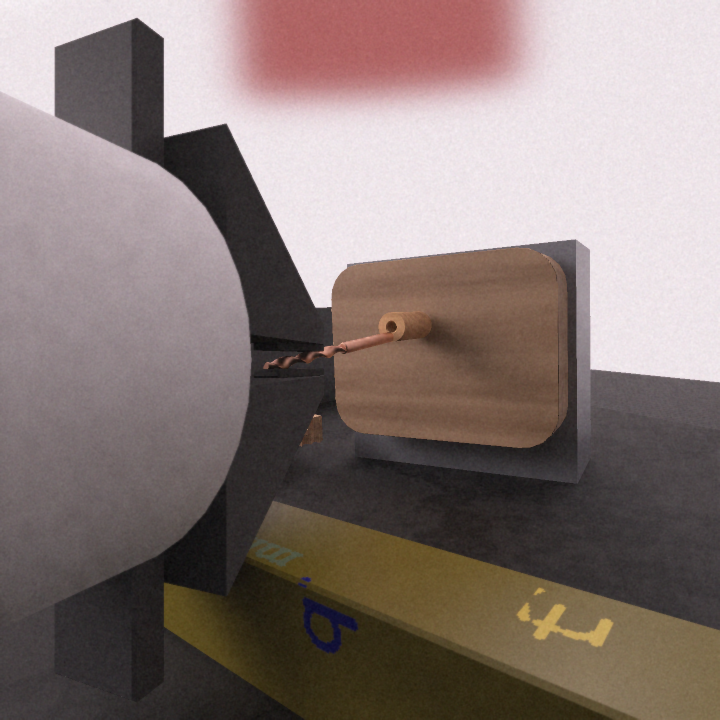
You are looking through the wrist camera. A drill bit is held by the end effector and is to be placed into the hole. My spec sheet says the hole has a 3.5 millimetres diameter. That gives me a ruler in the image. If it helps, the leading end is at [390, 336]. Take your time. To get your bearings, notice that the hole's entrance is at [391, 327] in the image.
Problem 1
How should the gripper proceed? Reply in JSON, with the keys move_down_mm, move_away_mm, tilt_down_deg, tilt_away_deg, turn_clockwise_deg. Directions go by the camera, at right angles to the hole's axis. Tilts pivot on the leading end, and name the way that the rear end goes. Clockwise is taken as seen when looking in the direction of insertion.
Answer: {"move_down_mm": -3.0, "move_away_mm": -0.1, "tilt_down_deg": -5, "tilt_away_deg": -8, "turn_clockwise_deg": 0}
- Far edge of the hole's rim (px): [386, 327]
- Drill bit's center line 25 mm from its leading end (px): [338, 349]
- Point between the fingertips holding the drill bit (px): [312, 359]
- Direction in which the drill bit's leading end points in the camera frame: [0.62, -0.18, 0.76]
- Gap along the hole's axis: 1 mm
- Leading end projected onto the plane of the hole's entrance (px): [392, 336]
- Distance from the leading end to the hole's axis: 3 mm
